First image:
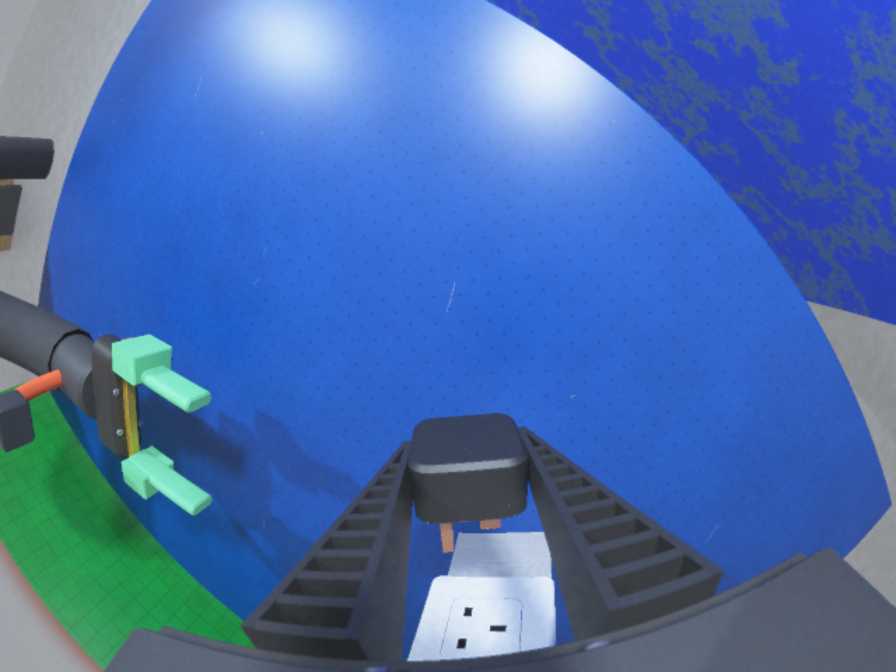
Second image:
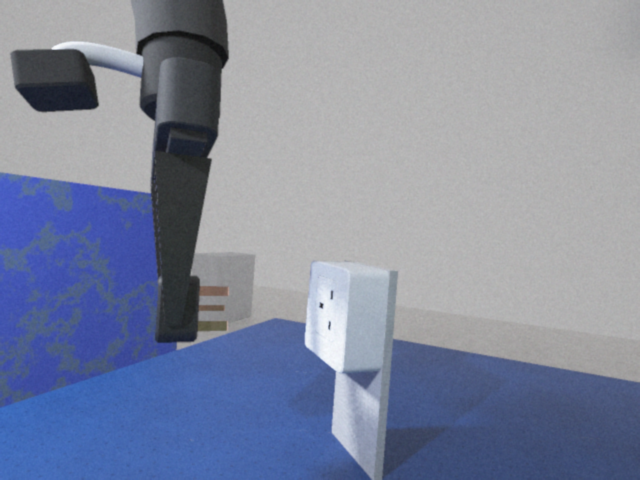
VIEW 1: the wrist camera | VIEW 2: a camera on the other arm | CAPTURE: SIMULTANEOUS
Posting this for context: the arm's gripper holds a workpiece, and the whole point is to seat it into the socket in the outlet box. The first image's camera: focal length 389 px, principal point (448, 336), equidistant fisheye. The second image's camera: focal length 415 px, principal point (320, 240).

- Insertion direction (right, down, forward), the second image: [0.92, 0.06, 0.39]
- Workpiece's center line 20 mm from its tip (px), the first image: (469, 488)
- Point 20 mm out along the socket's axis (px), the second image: (299, 307)
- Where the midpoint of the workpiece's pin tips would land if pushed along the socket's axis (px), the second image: (325, 307)

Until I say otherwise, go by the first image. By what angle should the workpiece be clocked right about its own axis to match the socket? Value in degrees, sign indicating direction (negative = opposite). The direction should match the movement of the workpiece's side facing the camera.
-10.8
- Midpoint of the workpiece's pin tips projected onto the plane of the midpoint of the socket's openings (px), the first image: (483, 628)
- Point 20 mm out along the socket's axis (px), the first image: (480, 606)
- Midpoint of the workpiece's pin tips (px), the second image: (225, 308)
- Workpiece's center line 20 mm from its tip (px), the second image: (194, 308)

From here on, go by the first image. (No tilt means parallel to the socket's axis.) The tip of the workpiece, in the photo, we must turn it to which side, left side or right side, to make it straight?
right

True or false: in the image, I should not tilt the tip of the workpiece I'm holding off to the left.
True
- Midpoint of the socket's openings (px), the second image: (325, 307)
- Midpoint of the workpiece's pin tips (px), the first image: (471, 527)
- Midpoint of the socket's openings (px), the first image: (483, 628)

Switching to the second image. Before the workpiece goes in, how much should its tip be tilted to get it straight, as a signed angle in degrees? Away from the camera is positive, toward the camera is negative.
+2.2°

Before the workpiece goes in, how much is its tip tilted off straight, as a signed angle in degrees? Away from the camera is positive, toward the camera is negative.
-2.2°
